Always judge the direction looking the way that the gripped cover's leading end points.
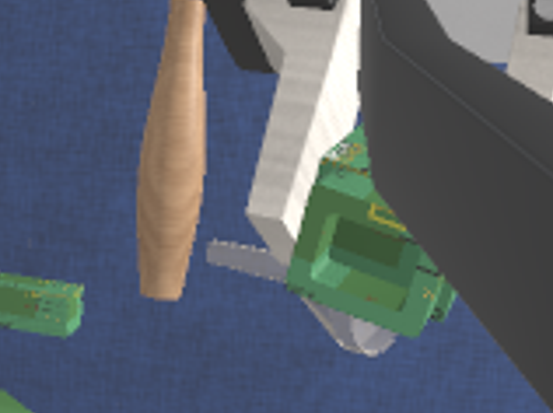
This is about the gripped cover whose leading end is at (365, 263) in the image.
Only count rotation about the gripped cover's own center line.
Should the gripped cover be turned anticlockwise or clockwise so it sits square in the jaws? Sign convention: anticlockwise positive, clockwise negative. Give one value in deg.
-10
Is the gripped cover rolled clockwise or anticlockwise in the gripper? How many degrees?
Anticlockwise, 10 deg
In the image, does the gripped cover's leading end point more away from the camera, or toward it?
Toward
